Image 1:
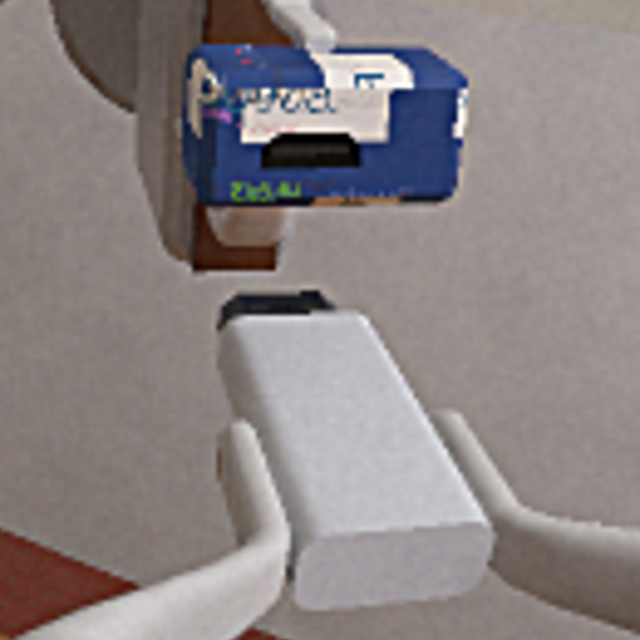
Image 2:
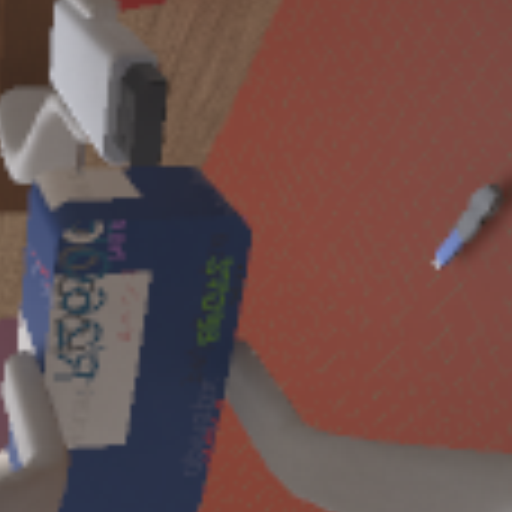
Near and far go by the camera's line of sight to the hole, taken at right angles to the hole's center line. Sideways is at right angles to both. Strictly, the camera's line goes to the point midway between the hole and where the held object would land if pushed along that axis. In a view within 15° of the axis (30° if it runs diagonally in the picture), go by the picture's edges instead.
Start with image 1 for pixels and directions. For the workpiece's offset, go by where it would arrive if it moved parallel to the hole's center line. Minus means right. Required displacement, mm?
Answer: -10.0 mm
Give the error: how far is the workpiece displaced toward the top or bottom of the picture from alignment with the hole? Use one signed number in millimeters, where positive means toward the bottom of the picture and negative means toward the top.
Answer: +11.0 mm
